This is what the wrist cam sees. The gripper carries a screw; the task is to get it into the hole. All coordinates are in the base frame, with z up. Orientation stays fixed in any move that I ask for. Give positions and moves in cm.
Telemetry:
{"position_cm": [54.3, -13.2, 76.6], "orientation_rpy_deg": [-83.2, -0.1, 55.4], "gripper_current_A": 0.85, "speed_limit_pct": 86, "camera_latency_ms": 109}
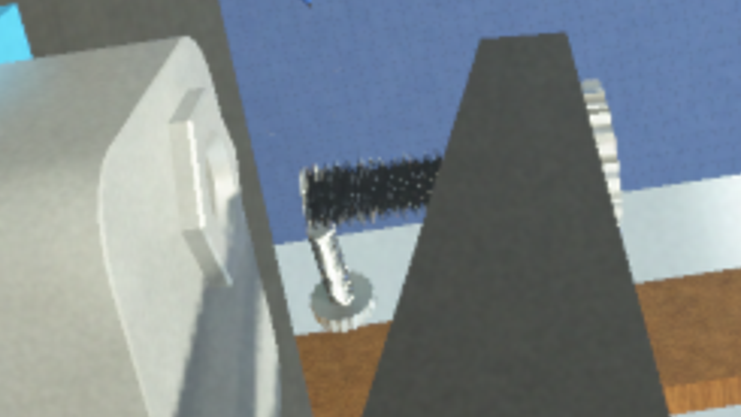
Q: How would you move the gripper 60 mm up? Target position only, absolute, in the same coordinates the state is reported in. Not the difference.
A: [54.3, -13.2, 82.6]
